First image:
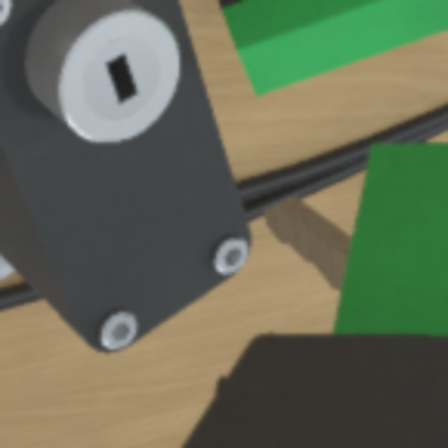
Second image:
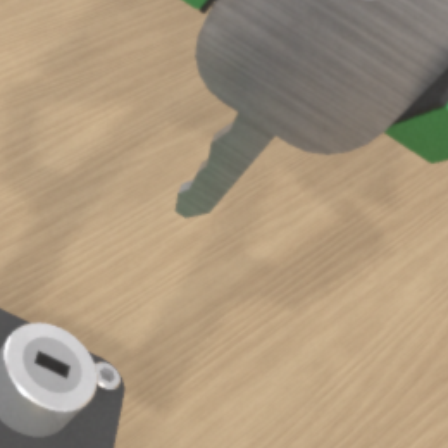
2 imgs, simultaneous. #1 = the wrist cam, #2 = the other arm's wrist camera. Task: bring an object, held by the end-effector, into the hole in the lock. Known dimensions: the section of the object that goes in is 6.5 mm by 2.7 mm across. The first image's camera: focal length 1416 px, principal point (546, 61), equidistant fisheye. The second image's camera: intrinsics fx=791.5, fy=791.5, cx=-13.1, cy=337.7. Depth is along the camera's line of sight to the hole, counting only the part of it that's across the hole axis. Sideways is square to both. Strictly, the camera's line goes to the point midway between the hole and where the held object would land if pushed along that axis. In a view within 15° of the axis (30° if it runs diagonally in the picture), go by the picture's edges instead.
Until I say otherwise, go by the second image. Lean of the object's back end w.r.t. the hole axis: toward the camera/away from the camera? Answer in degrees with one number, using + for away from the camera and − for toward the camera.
0
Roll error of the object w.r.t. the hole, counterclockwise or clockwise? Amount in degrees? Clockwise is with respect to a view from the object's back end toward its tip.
Clockwise, 8°
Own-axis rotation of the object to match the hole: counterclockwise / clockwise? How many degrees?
Counterclockwise, 8°
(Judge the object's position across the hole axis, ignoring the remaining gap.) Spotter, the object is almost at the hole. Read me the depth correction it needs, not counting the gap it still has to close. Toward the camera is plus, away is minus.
+3.6 mm
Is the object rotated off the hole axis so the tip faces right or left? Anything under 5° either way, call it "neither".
neither
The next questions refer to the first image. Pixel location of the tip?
(273, 212)
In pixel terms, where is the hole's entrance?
(122, 78)
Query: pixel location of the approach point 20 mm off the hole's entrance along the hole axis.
(197, 132)
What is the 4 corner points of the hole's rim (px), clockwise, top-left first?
(105, 63), (124, 52), (138, 93), (119, 104)
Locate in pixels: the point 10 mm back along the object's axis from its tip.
(324, 250)
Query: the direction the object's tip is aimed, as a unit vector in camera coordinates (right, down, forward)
[-0.70, -0.36, 0.62]
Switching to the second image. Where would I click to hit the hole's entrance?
(52, 364)
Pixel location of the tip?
(182, 210)
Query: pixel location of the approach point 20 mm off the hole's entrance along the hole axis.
(102, 305)
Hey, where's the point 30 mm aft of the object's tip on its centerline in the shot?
(312, 49)
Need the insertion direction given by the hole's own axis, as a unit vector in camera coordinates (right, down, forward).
[-0.37, 0.53, 0.76]
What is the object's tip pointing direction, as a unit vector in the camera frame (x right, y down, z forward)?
[-0.36, 0.55, 0.76]
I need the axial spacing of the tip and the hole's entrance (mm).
42.5 mm
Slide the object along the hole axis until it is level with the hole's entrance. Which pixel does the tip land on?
(60, 353)
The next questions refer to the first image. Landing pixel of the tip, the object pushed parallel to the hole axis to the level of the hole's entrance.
(99, 85)
